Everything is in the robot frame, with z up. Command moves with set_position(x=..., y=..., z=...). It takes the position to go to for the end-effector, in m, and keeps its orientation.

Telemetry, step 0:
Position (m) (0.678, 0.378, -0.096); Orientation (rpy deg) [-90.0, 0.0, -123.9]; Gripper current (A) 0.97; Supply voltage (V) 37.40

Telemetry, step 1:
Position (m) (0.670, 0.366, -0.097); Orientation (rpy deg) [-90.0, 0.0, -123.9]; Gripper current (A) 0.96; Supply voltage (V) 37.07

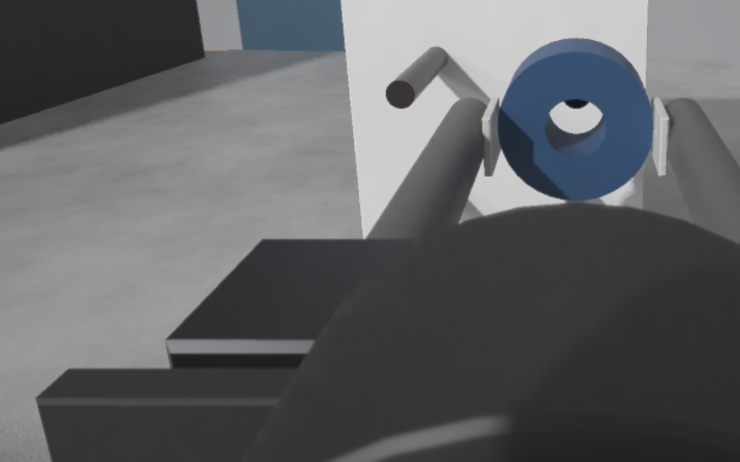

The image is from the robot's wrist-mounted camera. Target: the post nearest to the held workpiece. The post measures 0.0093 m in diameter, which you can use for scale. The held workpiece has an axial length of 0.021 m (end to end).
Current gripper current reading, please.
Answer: 0.96 A
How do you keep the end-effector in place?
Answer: set_position(x=0.670, y=0.366, z=-0.097)
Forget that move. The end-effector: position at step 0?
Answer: (0.678, 0.378, -0.096)
